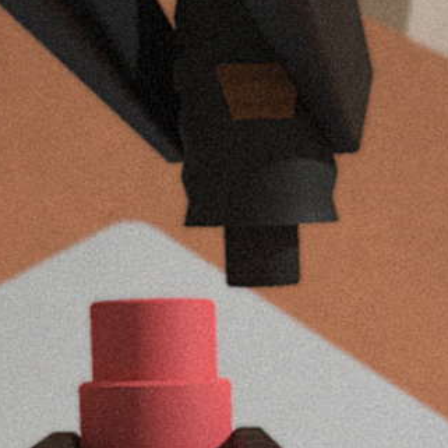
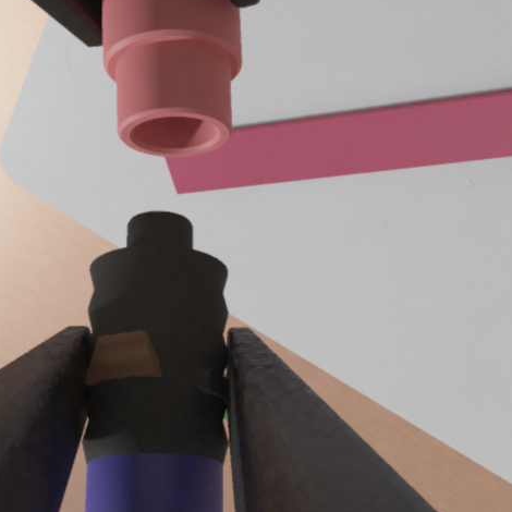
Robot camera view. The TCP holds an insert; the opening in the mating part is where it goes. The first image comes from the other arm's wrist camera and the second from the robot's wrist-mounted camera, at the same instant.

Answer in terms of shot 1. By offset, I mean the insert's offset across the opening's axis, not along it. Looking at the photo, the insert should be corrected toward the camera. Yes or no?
Yes
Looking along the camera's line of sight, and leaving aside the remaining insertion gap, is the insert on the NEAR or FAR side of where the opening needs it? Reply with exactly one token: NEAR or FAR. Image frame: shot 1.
FAR
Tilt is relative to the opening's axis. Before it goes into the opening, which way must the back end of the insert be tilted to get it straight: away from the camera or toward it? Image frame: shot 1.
The back end must be tilted 7.2° away from the camera.
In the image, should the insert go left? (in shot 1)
Yes
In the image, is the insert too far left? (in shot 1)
No
